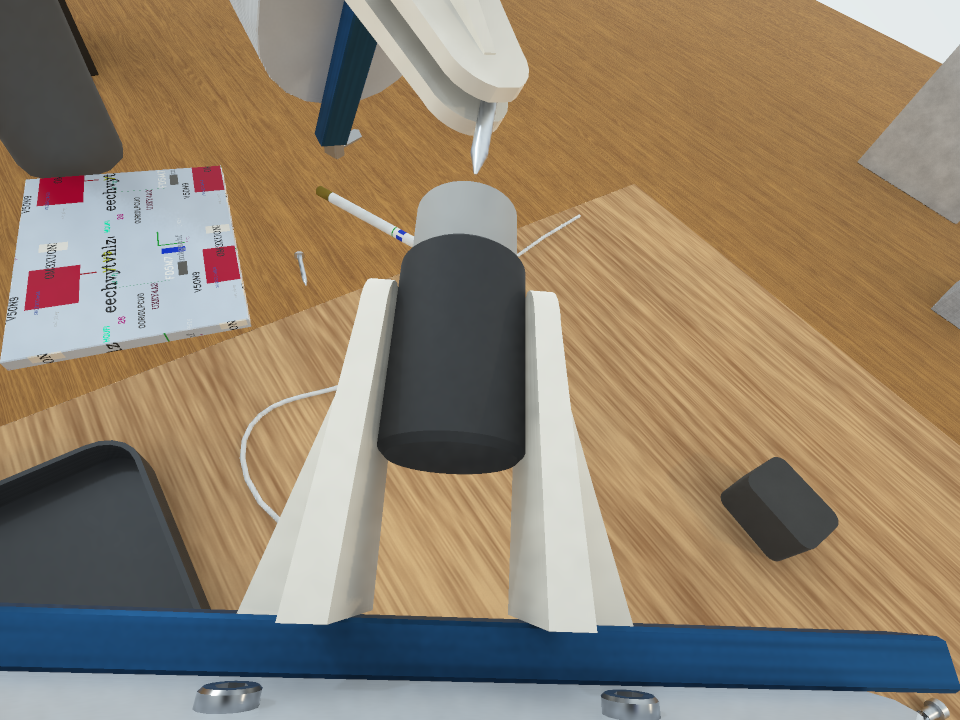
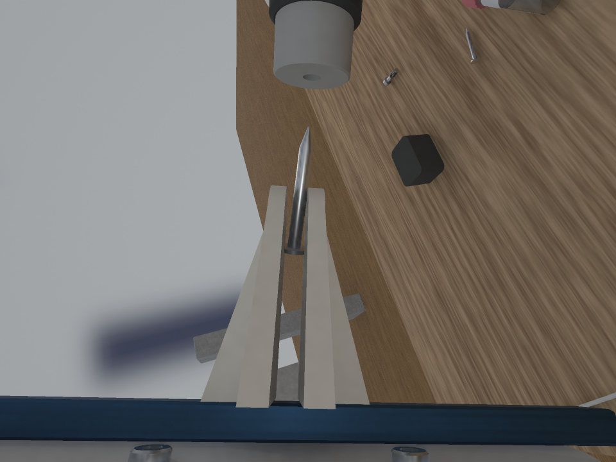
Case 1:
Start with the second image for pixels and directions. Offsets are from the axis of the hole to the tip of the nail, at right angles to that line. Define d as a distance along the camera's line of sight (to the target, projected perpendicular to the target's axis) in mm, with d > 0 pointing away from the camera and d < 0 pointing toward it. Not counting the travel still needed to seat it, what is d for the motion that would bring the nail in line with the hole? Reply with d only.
-1

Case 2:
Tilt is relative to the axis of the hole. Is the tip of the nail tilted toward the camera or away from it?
toward

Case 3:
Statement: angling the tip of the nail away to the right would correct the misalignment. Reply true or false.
false
